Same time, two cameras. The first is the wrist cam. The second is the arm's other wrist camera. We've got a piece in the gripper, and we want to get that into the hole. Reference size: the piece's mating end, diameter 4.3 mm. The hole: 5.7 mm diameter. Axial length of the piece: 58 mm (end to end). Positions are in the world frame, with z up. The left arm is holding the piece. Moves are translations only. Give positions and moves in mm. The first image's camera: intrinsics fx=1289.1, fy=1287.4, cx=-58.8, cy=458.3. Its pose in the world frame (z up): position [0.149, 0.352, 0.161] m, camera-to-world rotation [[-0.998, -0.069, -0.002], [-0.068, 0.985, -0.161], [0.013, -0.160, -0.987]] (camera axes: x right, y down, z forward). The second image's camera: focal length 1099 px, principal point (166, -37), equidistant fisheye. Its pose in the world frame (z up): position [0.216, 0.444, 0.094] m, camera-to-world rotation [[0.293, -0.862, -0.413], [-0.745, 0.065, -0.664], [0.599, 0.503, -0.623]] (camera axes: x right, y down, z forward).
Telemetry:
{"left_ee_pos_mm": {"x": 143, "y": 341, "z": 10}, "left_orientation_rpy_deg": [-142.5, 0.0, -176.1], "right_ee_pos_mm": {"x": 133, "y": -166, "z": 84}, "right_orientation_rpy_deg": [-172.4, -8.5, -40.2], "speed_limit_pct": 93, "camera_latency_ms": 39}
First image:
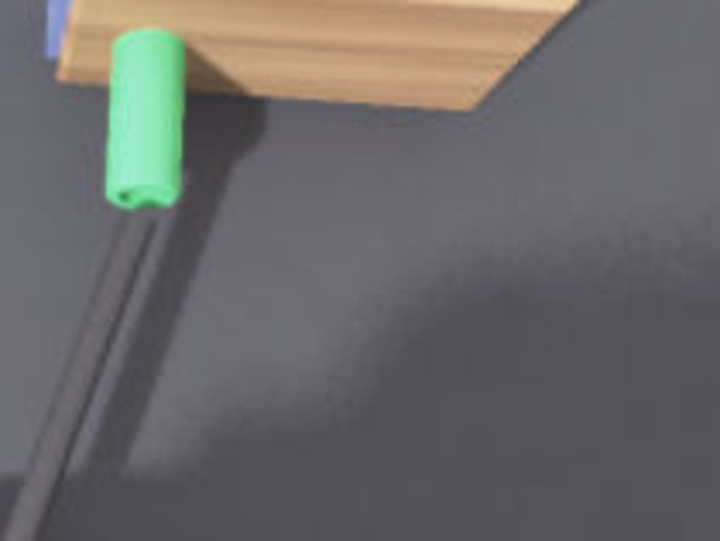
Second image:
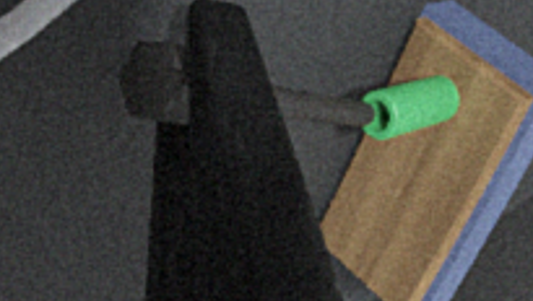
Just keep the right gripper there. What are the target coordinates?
{"x": 133, "y": -166, "z": 84}
